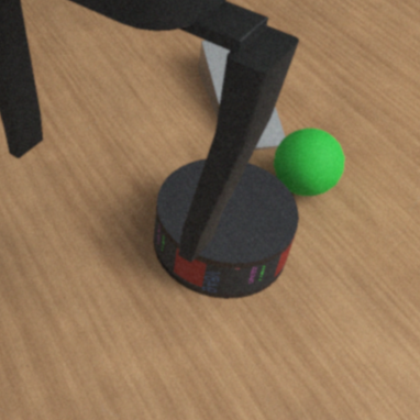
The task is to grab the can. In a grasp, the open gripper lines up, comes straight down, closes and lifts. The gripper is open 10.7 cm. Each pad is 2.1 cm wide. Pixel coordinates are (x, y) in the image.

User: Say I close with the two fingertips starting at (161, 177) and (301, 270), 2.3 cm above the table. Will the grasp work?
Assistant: Yes.
